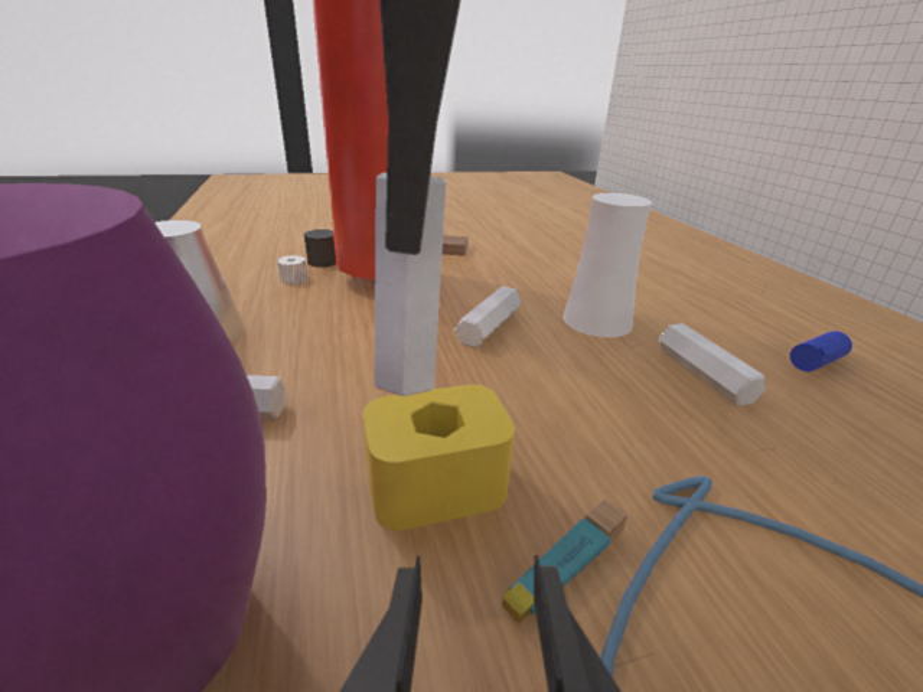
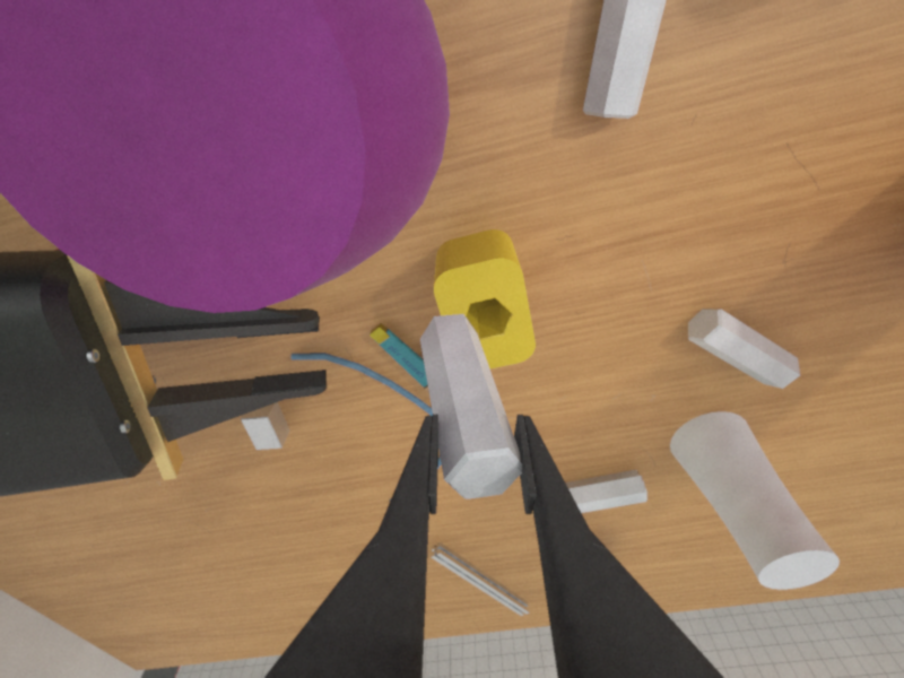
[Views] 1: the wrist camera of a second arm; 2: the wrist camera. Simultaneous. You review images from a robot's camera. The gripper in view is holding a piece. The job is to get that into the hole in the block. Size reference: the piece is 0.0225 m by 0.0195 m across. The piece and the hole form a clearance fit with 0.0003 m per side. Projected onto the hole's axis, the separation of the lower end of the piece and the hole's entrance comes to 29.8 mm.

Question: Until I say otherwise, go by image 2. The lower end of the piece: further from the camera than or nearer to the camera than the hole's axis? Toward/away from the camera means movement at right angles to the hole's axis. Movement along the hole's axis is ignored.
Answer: Nearer
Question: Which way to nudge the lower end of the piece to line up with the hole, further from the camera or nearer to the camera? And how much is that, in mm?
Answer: Further, 12 mm
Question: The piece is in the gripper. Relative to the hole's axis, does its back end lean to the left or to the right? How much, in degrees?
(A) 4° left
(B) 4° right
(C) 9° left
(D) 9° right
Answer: D
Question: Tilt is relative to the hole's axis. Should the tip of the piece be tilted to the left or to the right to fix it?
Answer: The tip should be tilted to the right.
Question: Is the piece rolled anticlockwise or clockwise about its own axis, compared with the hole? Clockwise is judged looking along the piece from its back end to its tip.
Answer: Clockwise
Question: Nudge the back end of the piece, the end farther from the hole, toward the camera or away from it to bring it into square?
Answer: Toward the camera
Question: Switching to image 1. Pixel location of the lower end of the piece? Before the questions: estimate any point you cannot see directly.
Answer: [405, 383]
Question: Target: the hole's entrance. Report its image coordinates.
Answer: [437, 418]
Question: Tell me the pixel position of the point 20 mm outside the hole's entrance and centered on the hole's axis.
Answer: [438, 377]
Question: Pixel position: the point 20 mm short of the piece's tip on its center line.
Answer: [407, 327]
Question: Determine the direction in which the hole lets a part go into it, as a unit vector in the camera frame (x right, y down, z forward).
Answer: [-0.04, 0.87, 0.49]
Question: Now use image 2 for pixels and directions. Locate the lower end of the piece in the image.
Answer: [448, 334]
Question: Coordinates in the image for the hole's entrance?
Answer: [487, 319]
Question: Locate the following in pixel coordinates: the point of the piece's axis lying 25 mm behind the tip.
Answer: [459, 375]
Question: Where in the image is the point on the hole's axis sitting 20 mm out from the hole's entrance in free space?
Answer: [490, 343]
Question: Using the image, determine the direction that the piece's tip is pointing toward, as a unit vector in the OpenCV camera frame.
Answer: [-0.16, -0.58, 0.80]
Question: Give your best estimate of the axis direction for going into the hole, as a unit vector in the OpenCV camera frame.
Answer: [0.00, -0.55, 0.83]
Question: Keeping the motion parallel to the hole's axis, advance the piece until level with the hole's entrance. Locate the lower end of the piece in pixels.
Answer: [448, 298]
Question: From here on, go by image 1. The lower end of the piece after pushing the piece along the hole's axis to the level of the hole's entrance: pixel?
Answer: [407, 449]
